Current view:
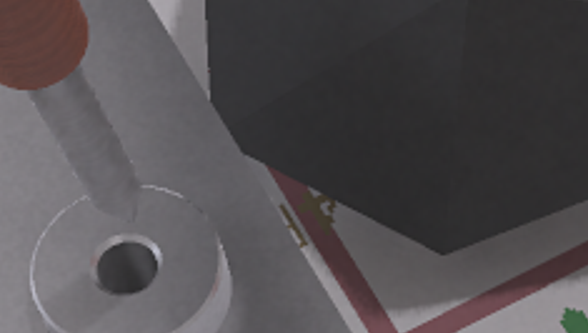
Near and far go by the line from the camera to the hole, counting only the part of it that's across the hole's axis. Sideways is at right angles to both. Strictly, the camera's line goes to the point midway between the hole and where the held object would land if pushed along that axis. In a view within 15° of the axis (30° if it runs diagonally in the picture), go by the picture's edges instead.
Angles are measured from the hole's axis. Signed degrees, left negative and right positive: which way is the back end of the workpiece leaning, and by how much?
-4°
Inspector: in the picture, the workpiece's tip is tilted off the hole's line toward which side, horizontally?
Right
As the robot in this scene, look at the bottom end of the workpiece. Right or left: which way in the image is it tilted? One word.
right
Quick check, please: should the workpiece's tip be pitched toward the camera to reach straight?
Yes
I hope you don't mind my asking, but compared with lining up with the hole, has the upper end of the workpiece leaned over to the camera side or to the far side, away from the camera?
Camera side
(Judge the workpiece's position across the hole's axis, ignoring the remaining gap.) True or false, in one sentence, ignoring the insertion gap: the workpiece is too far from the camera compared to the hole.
False, it is not too far from the camera.
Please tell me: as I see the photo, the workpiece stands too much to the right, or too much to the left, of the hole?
Too much to the right
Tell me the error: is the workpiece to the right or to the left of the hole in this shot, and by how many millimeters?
To the right, 2.1 millimeters
